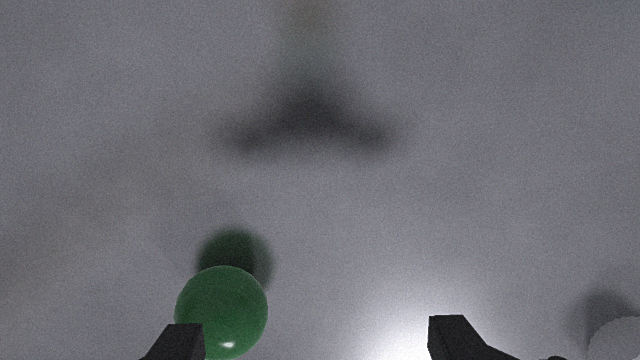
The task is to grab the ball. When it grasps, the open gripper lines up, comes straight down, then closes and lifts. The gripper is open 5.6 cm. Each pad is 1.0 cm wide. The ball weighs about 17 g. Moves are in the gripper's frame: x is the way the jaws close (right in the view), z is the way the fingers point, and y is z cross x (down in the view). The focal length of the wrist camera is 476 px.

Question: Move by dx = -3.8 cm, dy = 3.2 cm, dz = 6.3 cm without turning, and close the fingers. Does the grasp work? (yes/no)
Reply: yes

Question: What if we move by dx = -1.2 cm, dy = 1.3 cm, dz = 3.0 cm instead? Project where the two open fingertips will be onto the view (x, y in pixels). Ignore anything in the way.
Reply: (189, 312) and (364, 306)
